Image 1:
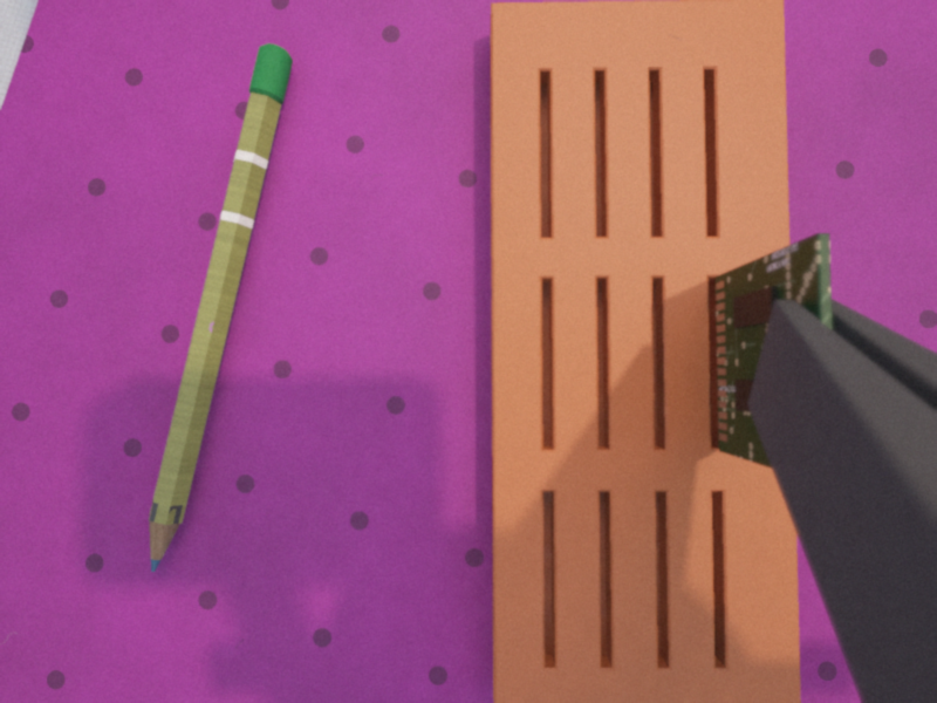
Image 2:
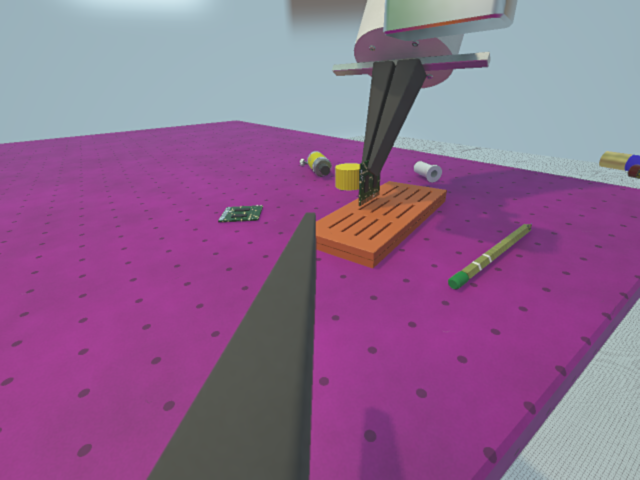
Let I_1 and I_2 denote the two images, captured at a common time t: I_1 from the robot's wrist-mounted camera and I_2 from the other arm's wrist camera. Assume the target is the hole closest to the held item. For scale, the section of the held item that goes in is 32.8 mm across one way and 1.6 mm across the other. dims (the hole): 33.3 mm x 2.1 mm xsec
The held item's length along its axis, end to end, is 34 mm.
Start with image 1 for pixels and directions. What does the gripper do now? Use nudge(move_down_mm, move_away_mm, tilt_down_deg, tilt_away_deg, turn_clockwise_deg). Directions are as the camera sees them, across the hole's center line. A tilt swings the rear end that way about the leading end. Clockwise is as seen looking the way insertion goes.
nudge(-0.2, 0.0, 0, 0, 0)
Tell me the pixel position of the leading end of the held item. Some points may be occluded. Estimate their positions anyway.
[721, 363]
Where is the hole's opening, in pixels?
[715, 362]
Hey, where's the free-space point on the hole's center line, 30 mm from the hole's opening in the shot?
[800, 358]
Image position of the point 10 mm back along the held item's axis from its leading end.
[744, 362]
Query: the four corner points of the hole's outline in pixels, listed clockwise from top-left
[708, 276], [719, 276], [722, 449], [711, 449]
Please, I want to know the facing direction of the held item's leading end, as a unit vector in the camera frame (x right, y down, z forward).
[0.02, 0.04, 1.00]
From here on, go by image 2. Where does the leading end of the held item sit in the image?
[369, 200]
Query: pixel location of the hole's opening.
[369, 203]
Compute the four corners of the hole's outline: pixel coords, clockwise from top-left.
[357, 209], [377, 197], [379, 197], [360, 209]
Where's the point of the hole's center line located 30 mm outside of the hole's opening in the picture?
[370, 167]
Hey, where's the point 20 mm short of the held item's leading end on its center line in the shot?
[370, 176]
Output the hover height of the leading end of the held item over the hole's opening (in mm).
2.6 mm
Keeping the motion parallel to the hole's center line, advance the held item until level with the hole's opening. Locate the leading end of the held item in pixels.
[369, 203]
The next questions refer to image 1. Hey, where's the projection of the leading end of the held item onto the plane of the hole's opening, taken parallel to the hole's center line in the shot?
[715, 363]
